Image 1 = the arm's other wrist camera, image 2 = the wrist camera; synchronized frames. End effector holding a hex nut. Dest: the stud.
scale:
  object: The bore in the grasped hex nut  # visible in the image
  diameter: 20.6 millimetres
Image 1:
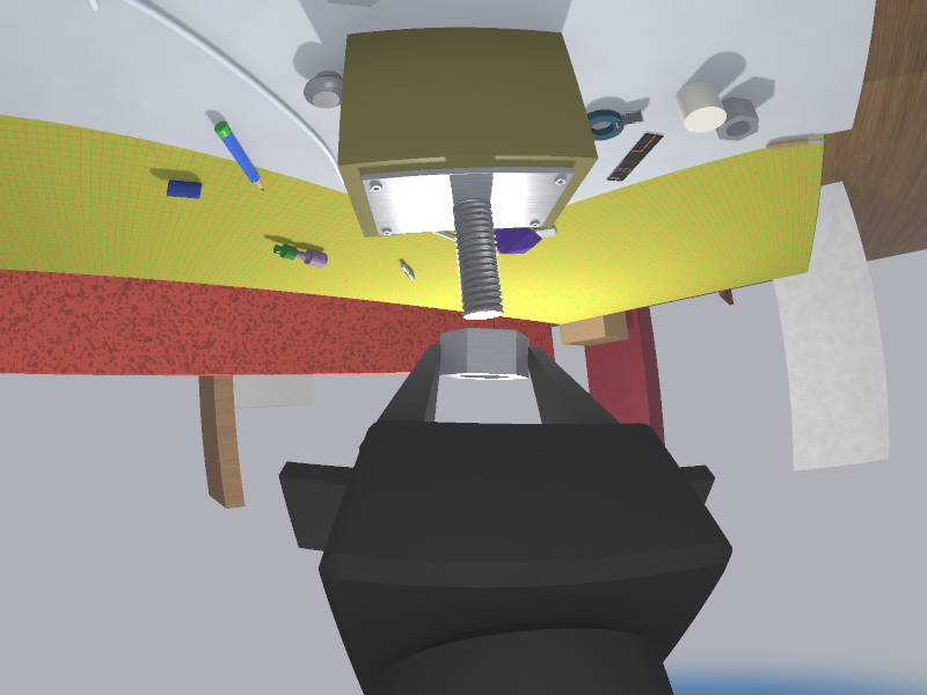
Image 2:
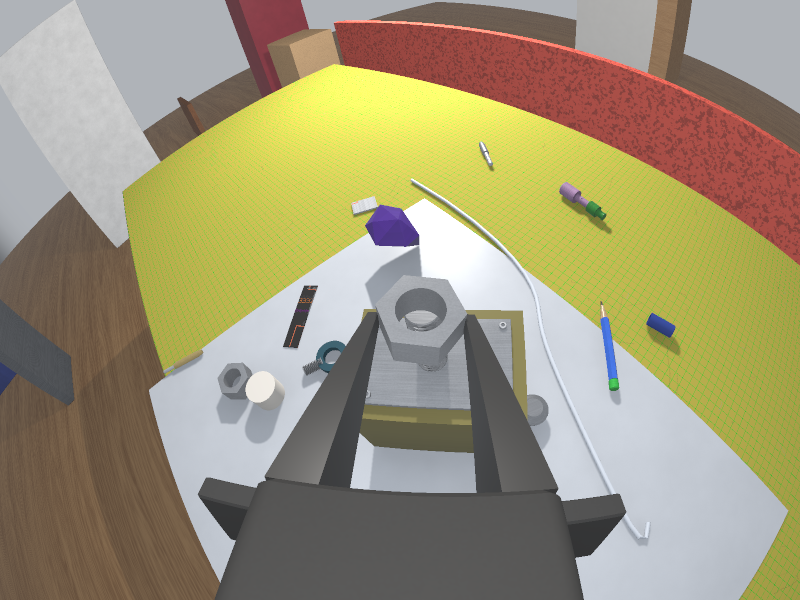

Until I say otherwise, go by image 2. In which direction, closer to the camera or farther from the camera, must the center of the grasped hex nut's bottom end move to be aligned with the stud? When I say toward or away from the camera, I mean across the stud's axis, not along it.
farther

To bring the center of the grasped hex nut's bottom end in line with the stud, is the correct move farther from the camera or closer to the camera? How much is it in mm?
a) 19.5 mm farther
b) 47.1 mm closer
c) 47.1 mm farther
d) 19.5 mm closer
a

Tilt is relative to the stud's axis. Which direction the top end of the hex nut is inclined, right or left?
It is inclined to the right.

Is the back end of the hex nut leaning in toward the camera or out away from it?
toward

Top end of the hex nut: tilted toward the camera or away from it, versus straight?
Toward
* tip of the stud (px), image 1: [483, 315]
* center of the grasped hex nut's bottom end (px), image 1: [485, 335]
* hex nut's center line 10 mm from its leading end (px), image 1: [485, 359]
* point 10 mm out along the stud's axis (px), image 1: [485, 336]
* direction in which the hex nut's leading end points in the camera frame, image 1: [0.03, -0.99, 0.14]
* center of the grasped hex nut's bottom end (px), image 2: [420, 330]
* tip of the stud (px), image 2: [422, 308]
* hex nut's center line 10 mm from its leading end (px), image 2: [420, 318]
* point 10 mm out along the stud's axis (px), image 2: [419, 296]
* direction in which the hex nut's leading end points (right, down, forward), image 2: [0.03, 0.56, 0.83]
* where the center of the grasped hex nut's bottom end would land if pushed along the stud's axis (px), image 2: [423, 343]
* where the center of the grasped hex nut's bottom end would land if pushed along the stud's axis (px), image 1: [482, 306]
